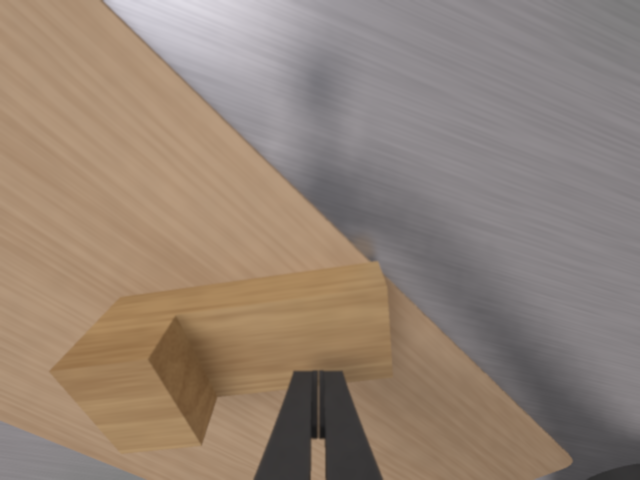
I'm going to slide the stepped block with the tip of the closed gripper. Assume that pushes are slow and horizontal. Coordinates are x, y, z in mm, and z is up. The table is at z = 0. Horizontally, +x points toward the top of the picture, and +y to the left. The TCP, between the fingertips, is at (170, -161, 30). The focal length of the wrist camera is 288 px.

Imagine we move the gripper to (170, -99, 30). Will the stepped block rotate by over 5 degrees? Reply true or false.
false
